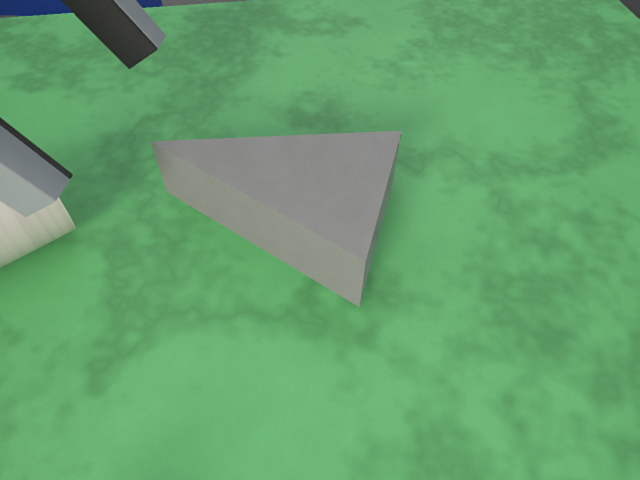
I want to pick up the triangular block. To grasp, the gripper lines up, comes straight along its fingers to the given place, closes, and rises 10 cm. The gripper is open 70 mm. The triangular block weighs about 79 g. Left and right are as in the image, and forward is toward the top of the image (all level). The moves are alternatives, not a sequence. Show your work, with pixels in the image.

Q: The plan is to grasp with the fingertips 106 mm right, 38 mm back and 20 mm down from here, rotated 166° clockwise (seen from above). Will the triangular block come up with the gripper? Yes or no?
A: Open fingertips: [389, 164] and [427, 324]
Their height above the table: 25 mm
Way in: a finger hits the triangular block at [399, 137].
Answer: No

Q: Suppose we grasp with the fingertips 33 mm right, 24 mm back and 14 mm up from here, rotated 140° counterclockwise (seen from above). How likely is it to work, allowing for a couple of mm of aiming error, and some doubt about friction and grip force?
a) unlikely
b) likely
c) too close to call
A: Open fingertips: [68, 178] and [271, 83]
Their height above the table: 59 mm
Way in: clear.
Between the pads: nothing. They close 32 mm short of it.
Answer: a

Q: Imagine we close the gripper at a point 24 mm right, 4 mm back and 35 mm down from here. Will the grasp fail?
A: Open fingertips: [159, 260] and [215, 136]
Their height above the table: 10 mm
Way in: clear.
The fingers overlap it by 24 mm from their tips.
Width at the pads: 14 mm
Once gripped, the pads press on it about 20° from head-on.
Weight: about 79 g
Center of mass: [303, 198]
The pads can hold that.
Answer: No.

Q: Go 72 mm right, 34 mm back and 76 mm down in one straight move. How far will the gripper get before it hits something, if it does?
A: Path of the gripper's tip: [105, 114] to [306, 308]
Height above the table: 45 mm to -31 mm
After 58 mm, a finger hits the table at [174, 310].
Answer: About 58 mm

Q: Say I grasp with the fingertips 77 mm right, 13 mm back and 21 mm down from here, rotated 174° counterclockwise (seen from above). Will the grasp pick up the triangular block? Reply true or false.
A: Open fingertips: [293, 257] and [342, 127]
Their height above the table: 23 mm
Way in: clear.
The fingers overlap it by 12 mm from their tips.
Width at the pads: 59 mm
Once gripped, the pads press on it about 25° from head-on.
Weight: about 79 g
Center of mass: [303, 198]
The pads can hold that.
Answer: true
